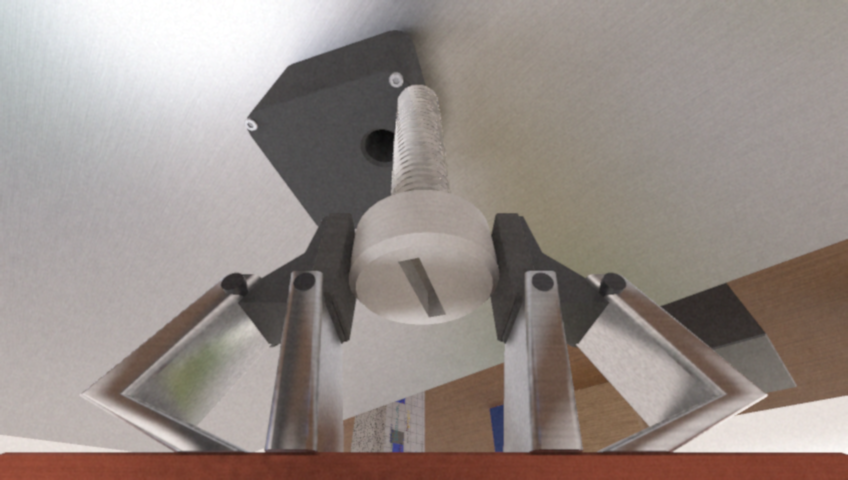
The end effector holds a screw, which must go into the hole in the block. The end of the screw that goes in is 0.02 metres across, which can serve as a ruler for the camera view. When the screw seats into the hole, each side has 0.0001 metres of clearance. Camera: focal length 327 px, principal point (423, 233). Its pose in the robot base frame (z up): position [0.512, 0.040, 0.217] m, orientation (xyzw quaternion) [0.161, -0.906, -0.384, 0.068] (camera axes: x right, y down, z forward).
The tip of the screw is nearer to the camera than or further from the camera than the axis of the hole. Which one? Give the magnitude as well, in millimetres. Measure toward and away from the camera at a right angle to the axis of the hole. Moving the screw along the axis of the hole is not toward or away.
27.7 mm nearer

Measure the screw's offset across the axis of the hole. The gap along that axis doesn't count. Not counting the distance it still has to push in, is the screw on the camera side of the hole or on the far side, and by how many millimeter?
On the camera side, 27.7 mm.

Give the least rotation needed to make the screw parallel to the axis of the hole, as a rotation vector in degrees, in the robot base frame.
[-1, 2, 0]

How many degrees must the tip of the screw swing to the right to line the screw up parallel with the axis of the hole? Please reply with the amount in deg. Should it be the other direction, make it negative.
2

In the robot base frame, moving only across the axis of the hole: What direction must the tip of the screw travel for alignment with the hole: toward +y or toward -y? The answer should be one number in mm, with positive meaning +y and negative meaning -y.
30.1

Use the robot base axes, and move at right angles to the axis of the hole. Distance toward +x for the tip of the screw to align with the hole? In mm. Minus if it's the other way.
9.1
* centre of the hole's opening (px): (383, 148)
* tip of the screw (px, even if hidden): (417, 105)
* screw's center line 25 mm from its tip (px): (418, 131)
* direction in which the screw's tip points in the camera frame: [-0.03, -0.72, 0.69]
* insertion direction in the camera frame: [0.00, -0.72, 0.70]
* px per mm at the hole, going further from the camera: 1.6
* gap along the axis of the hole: 3.1 mm
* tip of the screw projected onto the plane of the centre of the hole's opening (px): (418, 102)
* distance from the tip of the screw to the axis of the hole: 31.4 mm
